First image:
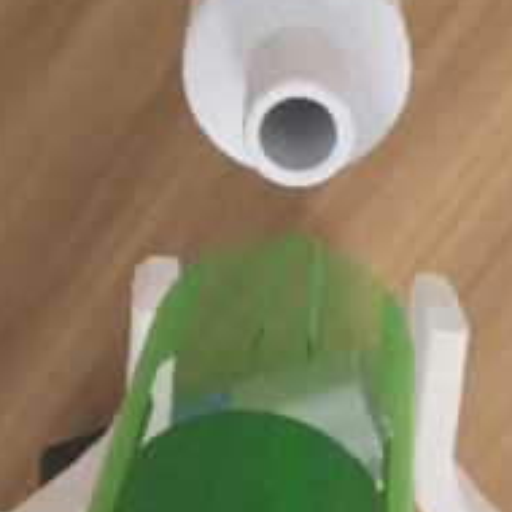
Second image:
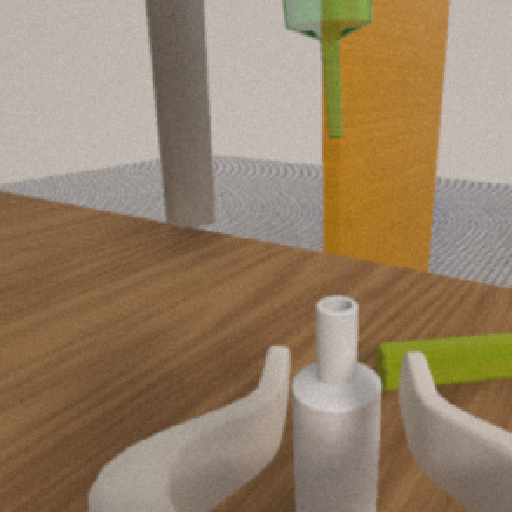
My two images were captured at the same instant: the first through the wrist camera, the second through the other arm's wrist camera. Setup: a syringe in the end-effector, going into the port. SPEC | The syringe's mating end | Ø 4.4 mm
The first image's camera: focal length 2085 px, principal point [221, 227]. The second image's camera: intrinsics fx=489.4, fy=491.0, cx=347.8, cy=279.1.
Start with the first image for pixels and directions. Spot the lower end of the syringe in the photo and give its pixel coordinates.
[300, 249]
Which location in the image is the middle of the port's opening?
[298, 134]
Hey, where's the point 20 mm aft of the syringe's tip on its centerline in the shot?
[283, 342]
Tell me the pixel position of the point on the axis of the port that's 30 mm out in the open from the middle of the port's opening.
[300, 235]
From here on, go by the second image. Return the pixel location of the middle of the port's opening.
[336, 304]
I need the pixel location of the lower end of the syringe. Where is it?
[335, 137]
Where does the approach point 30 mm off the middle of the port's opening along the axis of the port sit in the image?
[337, 193]
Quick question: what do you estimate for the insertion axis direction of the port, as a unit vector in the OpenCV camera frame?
[-0.01, 0.93, 0.38]
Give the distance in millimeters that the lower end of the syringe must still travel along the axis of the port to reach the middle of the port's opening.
43 mm
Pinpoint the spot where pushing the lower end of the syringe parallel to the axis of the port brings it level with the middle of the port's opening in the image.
[335, 298]
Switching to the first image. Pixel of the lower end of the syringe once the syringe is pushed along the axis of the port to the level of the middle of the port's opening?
[297, 100]
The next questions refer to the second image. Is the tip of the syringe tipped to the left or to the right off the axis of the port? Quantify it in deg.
right, 4.1°
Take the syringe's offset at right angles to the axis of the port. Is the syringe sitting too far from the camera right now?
Yes
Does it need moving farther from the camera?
No.
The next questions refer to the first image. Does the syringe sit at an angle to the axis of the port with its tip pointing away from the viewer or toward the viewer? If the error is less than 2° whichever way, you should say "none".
none
